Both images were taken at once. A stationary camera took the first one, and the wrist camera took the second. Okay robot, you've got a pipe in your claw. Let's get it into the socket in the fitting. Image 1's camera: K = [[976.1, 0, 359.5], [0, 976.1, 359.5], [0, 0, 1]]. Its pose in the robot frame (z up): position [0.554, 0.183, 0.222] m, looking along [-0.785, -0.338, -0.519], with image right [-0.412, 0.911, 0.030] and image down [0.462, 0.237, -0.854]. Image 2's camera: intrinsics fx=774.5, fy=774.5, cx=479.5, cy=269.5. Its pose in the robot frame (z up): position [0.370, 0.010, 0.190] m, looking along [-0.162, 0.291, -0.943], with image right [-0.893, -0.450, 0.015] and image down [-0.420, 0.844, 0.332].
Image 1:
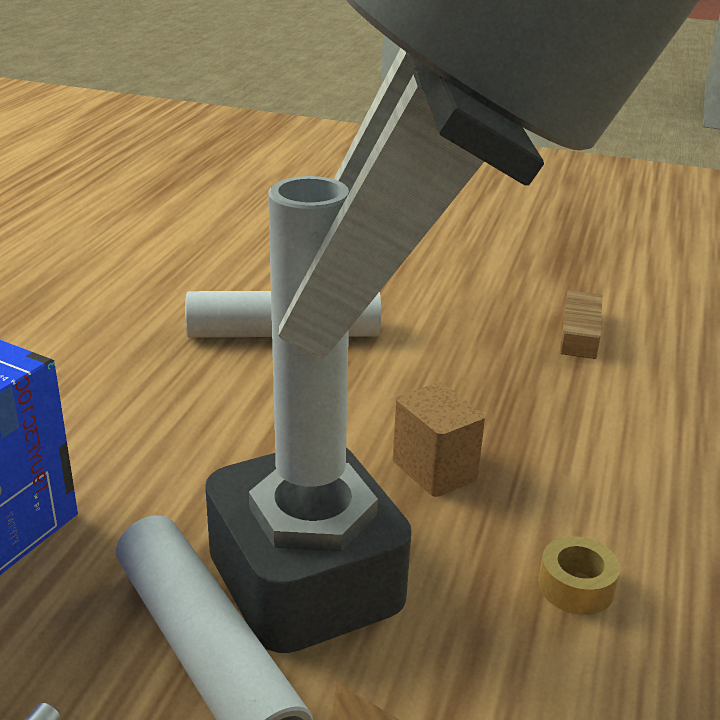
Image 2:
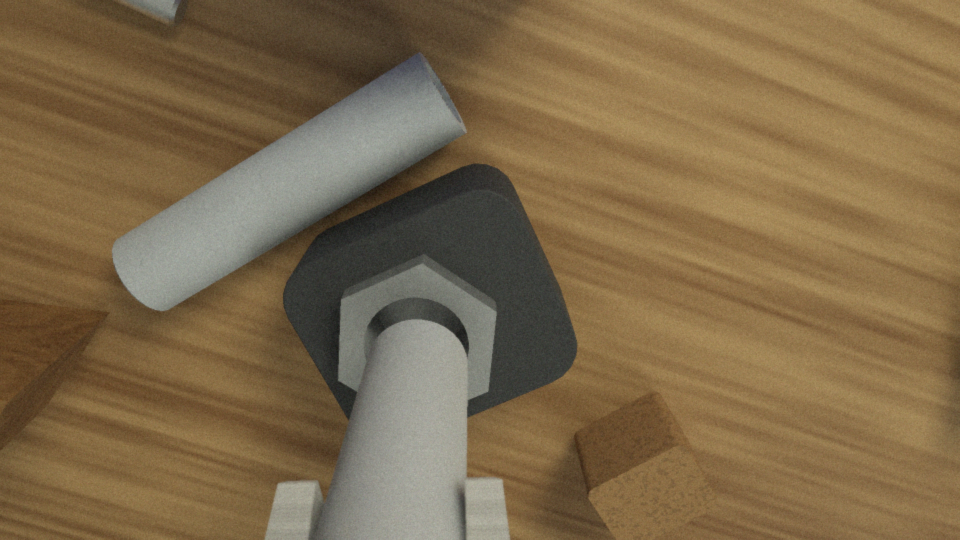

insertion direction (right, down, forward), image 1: [-0.03, 0.85, 0.52]

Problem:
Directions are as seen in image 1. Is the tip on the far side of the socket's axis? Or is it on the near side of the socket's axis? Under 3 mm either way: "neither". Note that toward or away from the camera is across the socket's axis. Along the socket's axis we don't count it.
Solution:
neither

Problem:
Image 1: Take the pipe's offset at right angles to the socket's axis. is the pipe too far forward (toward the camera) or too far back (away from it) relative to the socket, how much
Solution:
too far back, 1.0 mm
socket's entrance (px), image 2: (416, 346)
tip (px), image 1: (310, 464)
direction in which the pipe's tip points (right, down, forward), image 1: [-0.02, 0.85, 0.52]

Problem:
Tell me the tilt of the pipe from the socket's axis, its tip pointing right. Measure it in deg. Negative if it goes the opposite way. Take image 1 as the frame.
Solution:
0

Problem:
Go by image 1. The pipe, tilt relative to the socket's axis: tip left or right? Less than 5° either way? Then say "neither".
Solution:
neither
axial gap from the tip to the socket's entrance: 10.9 mm
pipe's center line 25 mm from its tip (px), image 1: (310, 394)
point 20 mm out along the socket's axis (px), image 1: (313, 441)
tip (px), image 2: (417, 365)
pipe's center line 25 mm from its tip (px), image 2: (408, 428)
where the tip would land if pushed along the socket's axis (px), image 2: (420, 343)
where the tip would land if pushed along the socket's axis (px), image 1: (310, 493)
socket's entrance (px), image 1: (313, 495)

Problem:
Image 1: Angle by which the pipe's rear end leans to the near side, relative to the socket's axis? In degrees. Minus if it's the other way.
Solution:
0

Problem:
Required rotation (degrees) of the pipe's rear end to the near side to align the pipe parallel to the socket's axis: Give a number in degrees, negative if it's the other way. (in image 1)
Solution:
0
